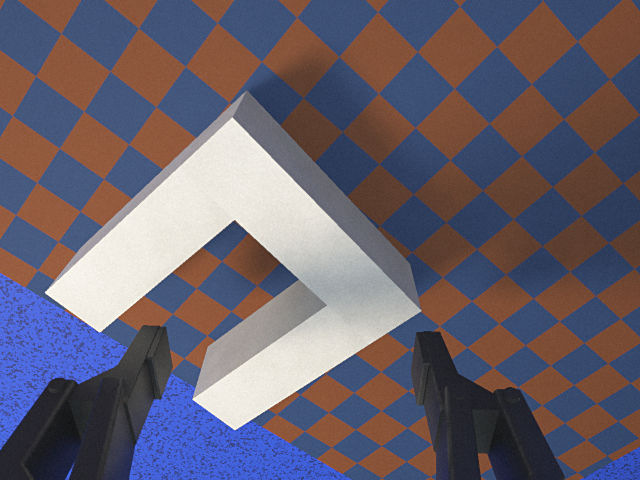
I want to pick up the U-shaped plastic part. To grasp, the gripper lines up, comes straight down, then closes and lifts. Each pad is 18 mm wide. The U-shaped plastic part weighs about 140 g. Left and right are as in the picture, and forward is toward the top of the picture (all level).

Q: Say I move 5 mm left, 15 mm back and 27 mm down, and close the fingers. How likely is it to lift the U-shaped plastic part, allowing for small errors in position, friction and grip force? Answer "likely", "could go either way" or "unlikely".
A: likely
